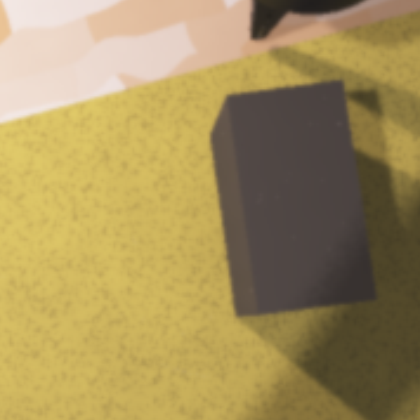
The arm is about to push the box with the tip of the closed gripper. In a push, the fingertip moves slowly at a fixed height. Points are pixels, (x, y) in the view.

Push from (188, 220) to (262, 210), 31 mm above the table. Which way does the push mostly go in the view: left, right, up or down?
right

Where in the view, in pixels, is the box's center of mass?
(284, 208)

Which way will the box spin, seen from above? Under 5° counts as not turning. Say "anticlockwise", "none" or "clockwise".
none
